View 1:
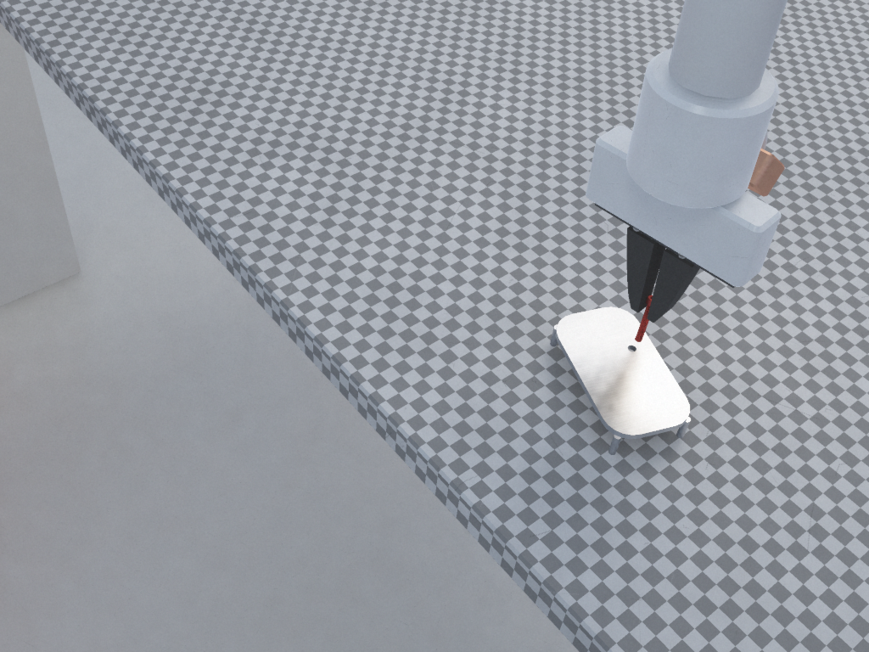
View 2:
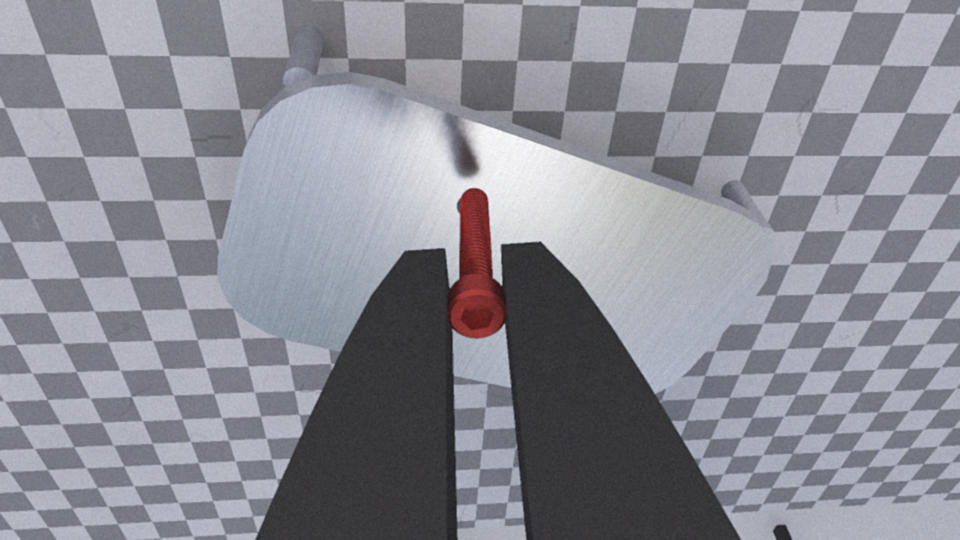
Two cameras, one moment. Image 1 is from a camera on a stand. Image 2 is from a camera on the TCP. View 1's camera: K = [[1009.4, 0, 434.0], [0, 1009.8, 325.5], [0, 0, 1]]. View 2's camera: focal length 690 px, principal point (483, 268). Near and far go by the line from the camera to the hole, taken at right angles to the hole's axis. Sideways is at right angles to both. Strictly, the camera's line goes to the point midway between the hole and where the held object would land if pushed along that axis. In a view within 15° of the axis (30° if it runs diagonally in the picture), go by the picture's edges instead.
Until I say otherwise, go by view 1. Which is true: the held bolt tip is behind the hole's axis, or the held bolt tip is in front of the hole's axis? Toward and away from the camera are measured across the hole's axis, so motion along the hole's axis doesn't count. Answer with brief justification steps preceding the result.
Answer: View 1: tip at (638, 340), hole at (632, 348)
View 2: tip at (474, 199), hole at (472, 205)
Let g be the gap along the axis, d the offset away from view 1's camera, and s the offset to the right in view 1
s ≈ 2.1 mm
In view 1 it looks 6.7 mm out along the axis: 0.69 g + 0.72 d = 6.7
In view 2 it looks -1.0 mm out along the axis: 0.59 g - 0.75 d - 0.29 s = -1.0
Solving: g = 5.0 mm, d = 4.5 mm
=> Behind
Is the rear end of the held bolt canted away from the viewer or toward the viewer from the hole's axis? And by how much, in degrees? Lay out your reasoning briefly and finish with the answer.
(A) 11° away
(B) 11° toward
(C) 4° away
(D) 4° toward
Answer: Tip at (638, 340)
20 mm back along its center line: (646, 316)
If it were straight, that would be at (644, 320)
The difference has a component of 4.1 px away from the viewer
At about 1.05 px/mm, that's 4.1 / 1.05 = 3.9 mm
Its rear end leans asin(3.9 / 20) = 11° that way, so its tip points toward the viewer
=> A
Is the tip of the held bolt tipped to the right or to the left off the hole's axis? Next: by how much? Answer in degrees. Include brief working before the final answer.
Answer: Tip at (638, 340)
20 mm back along its center line: (646, 316)
If it were straight, that would be at (644, 320)
The difference has a component of 0.6 px to the right
At about 1.53 px/mm, that's 0.6 / 1.53 = 0.4 mm
Its rear end leans asin(0.4 / 20) = 1° that way, so its tip points to the left
=> Left, 1°
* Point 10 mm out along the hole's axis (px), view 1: (635, 338)
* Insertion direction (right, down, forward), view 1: [-0.07, 0.67, 0.73]
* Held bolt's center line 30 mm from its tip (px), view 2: (476, 293)
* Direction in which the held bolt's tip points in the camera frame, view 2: [-0.02, -0.51, 0.86]
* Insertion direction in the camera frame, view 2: [-0.09, -0.66, 0.75]
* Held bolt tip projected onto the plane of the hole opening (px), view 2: (472, 183)
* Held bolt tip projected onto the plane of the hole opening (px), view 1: (636, 345)
